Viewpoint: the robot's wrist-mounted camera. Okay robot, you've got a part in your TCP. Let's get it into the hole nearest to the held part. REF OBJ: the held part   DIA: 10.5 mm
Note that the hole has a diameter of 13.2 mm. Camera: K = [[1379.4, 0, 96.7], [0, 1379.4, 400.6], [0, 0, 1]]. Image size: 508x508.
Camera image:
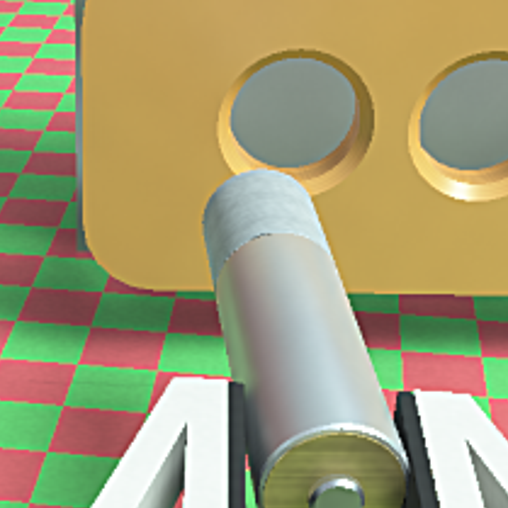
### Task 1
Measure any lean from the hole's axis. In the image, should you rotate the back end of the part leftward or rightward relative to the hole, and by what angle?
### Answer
Leftward, 3°

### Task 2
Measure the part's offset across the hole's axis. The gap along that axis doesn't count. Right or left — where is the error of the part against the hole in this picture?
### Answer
Left

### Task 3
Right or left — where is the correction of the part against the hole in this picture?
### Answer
Right

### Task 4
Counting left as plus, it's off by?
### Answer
5 mm

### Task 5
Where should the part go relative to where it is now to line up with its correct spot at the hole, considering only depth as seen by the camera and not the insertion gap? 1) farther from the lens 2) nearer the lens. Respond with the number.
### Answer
2

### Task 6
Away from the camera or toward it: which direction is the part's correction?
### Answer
Toward the camera.

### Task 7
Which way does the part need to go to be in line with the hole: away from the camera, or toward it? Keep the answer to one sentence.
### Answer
It needs to go toward the camera.
